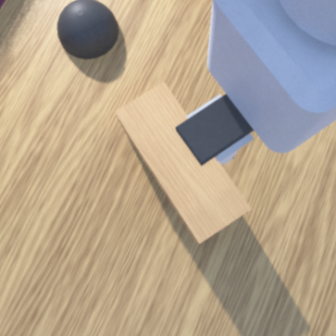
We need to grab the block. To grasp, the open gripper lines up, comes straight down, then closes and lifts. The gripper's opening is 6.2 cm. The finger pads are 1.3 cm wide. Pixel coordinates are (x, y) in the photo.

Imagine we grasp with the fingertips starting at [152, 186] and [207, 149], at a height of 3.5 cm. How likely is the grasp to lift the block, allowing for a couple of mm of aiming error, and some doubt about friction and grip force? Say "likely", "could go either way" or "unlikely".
could go either way
